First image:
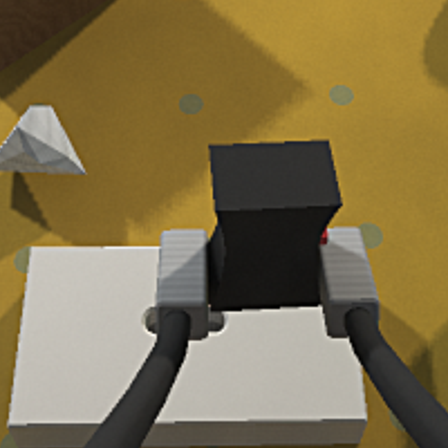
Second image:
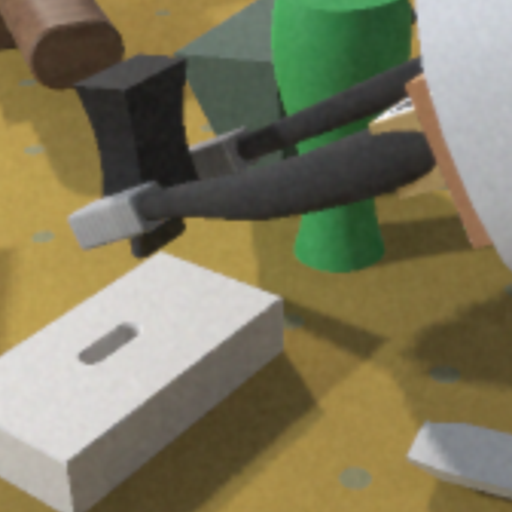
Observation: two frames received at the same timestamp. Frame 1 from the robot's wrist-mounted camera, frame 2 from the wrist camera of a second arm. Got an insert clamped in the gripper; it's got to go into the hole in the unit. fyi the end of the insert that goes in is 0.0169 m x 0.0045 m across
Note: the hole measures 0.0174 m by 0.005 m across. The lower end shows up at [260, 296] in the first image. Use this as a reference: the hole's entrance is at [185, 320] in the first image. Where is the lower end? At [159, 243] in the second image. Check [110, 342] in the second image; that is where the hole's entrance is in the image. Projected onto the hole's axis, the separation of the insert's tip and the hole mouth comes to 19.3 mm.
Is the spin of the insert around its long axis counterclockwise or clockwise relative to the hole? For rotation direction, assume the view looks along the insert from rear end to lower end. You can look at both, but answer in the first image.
Counterclockwise
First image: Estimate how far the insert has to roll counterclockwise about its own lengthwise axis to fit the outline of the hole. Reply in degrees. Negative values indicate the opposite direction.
-4
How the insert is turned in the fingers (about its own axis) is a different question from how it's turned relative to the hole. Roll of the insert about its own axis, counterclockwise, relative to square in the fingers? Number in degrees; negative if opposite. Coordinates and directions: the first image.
4
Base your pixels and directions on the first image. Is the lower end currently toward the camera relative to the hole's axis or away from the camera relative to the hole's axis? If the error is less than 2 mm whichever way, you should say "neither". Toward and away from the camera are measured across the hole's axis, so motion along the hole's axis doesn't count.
Toward
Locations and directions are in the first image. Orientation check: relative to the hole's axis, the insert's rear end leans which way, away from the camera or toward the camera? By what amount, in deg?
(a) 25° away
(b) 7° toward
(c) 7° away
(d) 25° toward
c
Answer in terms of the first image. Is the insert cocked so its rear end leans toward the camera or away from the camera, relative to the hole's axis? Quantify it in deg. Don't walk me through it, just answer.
7° away
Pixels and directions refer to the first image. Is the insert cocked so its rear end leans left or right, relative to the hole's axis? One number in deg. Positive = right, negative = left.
1
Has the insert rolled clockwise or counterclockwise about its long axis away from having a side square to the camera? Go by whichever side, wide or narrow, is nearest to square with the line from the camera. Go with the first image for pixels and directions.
Counterclockwise
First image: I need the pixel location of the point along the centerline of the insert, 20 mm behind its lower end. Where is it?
[266, 238]
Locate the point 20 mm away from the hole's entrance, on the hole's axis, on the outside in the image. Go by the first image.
[183, 280]
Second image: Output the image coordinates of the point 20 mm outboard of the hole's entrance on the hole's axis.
[102, 266]
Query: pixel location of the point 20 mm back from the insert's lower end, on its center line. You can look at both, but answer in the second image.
[145, 158]
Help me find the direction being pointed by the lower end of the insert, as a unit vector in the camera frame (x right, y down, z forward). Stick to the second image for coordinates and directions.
[0.14, 0.89, 0.44]
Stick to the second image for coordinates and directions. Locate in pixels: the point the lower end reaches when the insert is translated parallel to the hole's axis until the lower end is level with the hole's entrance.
[165, 315]
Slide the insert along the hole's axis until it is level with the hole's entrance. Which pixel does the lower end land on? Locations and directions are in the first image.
[256, 334]
